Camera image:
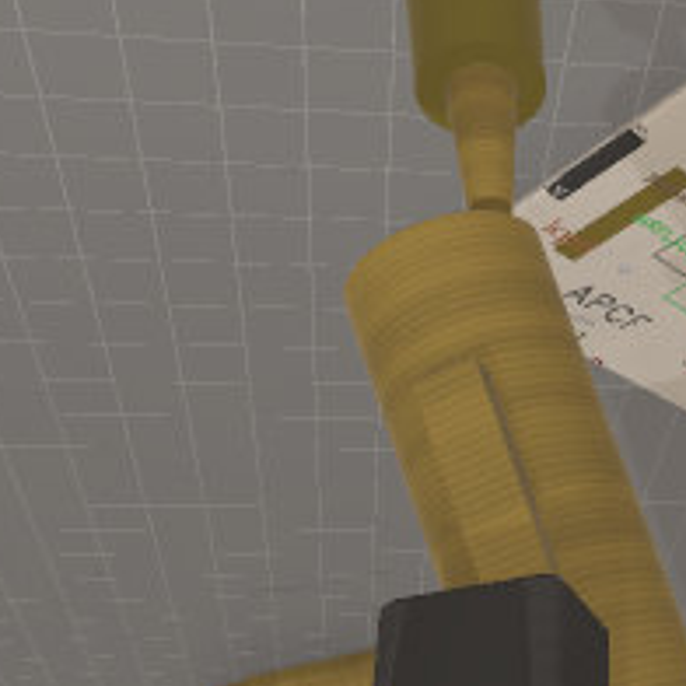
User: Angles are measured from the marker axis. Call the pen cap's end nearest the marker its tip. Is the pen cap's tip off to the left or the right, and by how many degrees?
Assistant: The left, 14°

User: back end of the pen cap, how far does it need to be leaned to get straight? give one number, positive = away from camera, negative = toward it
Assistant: -7°

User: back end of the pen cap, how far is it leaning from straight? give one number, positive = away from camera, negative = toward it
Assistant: +7°

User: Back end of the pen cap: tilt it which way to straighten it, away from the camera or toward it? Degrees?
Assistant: Toward the camera, 7°

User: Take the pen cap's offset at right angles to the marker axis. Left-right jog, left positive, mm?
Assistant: -3 mm

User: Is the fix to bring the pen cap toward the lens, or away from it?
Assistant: Toward the lens, 1 mm.

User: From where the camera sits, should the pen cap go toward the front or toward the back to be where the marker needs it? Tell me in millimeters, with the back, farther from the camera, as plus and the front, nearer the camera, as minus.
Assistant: -1 mm
